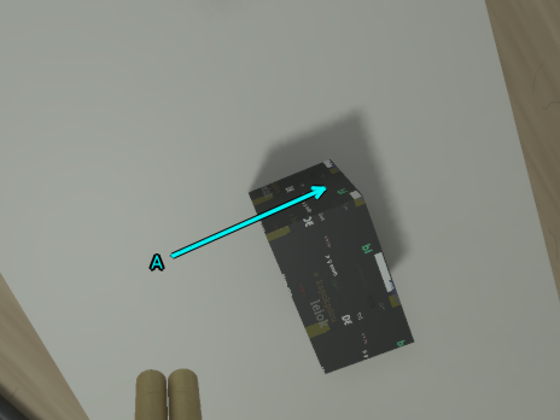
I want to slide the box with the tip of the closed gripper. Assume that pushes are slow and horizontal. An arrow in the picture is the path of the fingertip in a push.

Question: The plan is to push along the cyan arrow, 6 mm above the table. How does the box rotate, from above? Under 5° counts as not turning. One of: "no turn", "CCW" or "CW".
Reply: CW
